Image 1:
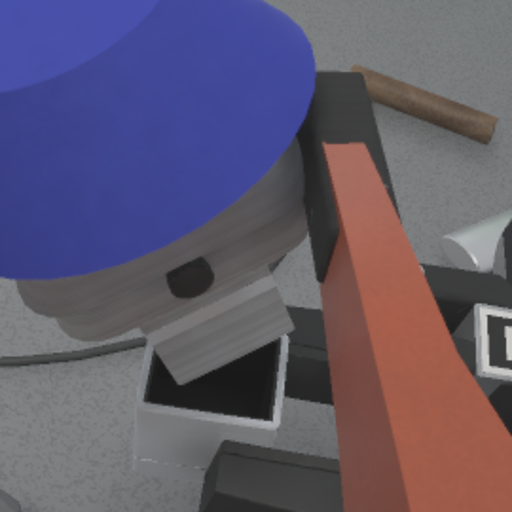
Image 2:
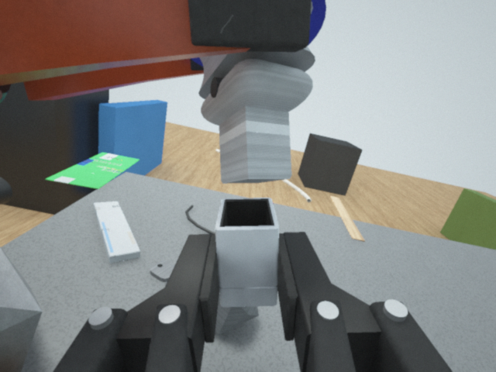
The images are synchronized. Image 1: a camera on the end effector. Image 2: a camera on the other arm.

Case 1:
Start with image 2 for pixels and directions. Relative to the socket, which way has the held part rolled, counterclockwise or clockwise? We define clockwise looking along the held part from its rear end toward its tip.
counterclockwise

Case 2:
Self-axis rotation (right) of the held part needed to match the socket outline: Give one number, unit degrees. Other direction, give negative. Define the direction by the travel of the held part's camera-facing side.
-28

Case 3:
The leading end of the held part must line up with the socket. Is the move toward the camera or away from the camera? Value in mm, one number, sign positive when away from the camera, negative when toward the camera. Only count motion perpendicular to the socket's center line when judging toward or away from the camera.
0.1

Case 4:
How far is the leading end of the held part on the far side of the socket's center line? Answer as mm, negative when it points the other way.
-0.1

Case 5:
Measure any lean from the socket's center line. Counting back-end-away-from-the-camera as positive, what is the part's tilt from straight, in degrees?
22 degrees

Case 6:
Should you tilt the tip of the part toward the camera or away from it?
away

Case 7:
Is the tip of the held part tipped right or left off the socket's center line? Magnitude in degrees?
right, 1°

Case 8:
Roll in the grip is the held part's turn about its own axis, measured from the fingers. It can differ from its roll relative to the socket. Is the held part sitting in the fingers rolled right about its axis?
yes
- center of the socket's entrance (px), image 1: (214, 369)
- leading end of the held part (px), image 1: (222, 325)
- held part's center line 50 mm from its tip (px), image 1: (111, 121)
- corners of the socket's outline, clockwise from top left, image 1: (162, 323), (278, 340), (269, 417), (147, 399)
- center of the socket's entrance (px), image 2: (246, 211)
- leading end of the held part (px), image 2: (254, 181)
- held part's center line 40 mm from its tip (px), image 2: (249, 63)
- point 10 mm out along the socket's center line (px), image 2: (246, 183)
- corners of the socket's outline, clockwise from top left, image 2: (226, 199), (266, 199), (272, 224), (221, 225)
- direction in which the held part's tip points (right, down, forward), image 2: [0.04, 1.00, -0.04]
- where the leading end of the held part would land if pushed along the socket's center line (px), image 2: (254, 210)
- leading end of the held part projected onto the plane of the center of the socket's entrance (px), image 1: (217, 356)
